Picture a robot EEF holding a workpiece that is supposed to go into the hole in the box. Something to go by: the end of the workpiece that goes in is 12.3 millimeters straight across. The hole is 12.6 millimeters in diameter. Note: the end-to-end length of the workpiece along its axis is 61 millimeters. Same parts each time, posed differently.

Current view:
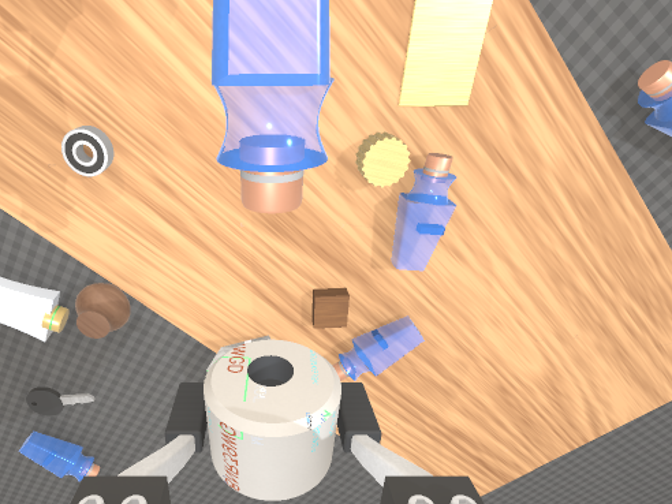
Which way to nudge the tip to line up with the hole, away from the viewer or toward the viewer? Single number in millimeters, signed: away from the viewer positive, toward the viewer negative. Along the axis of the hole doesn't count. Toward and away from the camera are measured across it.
0.0

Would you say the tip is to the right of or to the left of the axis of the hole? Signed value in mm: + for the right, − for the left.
0.0

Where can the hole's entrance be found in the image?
[270, 370]

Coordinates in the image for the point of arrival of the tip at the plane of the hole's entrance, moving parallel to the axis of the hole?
[270, 370]

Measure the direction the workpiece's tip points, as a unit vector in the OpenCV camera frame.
[0.01, 0.82, 0.57]

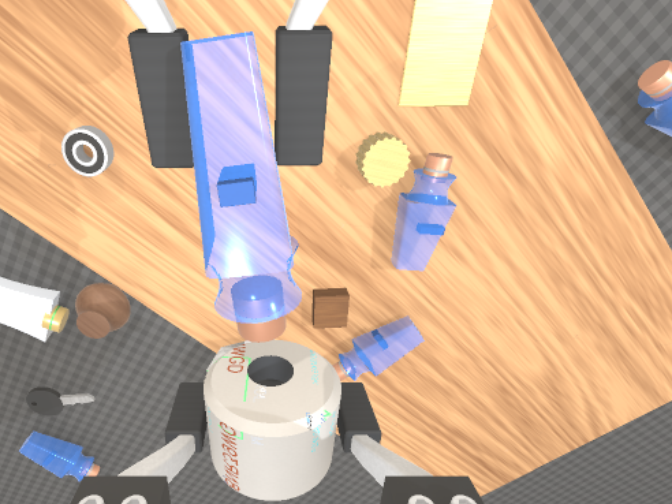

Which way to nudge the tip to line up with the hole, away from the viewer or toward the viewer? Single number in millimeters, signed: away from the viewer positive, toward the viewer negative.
-1.6

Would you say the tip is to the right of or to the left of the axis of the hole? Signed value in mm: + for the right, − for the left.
-2.1

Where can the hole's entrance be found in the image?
[270, 370]

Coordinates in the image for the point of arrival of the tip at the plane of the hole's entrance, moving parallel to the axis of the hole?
[262, 366]

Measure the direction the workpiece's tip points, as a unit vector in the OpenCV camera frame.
[0.12, 0.82, 0.55]

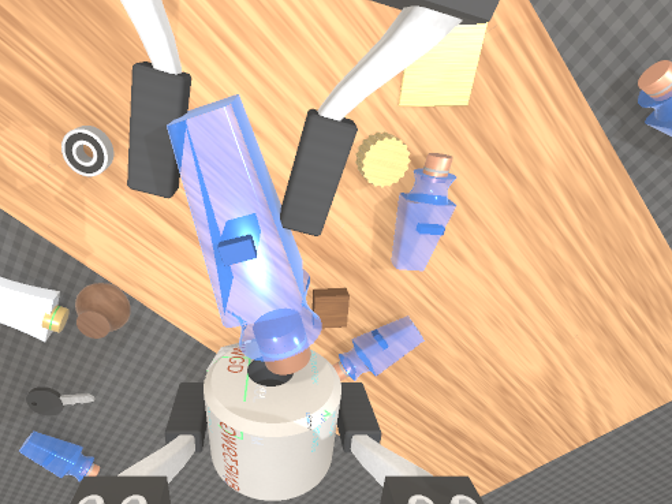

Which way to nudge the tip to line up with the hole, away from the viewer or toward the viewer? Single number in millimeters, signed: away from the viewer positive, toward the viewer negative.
0.2

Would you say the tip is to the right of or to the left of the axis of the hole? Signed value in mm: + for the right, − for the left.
4.7

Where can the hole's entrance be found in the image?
[270, 370]

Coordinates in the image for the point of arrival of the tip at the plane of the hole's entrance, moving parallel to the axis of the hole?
[288, 371]

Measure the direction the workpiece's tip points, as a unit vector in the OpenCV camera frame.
[0.29, 0.79, 0.54]

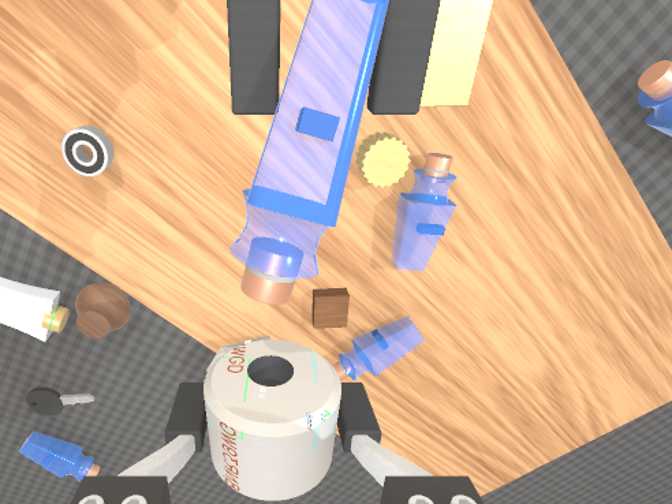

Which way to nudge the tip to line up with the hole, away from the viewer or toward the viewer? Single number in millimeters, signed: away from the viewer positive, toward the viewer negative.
-2.4

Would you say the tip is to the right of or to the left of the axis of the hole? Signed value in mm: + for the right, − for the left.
-1.5

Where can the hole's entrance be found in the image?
[270, 370]

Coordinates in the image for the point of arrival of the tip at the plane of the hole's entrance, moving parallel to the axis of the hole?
[265, 364]

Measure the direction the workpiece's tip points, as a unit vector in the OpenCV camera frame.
[-0.25, 0.86, 0.45]
